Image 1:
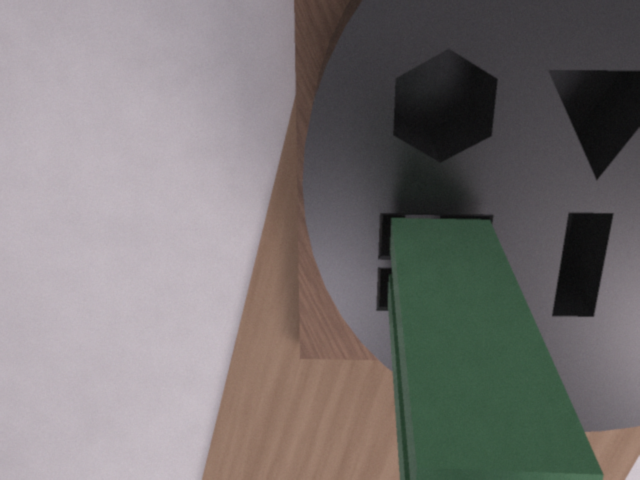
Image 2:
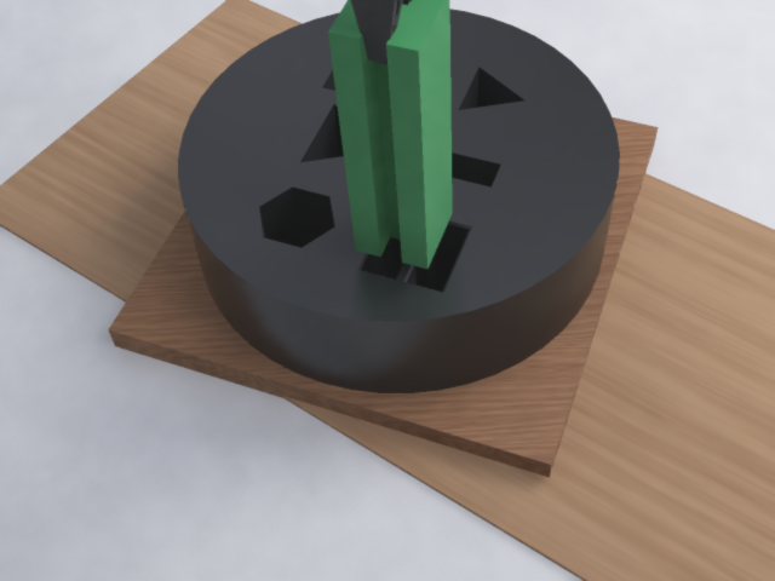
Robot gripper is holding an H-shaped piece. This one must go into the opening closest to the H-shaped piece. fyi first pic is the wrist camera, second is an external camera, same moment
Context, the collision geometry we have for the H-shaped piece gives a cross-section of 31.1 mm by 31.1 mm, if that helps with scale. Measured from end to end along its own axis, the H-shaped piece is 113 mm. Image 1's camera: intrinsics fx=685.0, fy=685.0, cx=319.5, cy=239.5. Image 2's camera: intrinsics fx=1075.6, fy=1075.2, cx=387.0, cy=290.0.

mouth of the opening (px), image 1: [432, 264]
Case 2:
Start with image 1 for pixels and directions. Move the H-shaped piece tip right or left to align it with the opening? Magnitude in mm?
2 mm left
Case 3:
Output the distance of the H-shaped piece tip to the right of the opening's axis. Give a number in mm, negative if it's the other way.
2
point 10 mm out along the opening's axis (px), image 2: [415, 232]
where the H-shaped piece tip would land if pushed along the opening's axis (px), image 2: [405, 244]
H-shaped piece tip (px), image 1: [437, 262]
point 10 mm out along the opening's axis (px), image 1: [436, 277]
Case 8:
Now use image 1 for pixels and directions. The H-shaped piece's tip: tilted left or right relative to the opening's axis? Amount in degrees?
0.9° right
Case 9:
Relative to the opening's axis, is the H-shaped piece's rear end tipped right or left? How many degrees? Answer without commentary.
0.9° left
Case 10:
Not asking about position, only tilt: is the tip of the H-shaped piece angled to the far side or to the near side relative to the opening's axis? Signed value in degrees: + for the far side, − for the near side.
1.0
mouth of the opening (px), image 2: [415, 247]
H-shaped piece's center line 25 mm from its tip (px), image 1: [445, 299]
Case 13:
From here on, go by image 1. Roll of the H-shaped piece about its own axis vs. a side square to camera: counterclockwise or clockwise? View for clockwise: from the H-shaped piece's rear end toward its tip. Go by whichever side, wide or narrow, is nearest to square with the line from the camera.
clockwise
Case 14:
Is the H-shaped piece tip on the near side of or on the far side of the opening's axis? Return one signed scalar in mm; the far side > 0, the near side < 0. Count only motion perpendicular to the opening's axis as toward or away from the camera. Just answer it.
-4
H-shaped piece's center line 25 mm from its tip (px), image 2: [401, 190]
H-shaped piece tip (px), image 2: [404, 231]
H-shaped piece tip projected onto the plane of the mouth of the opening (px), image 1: [434, 251]
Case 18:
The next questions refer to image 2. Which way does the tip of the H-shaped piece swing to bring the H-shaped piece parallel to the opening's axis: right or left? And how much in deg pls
1.0° left
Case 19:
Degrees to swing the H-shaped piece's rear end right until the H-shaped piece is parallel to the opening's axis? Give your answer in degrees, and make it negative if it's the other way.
1.0
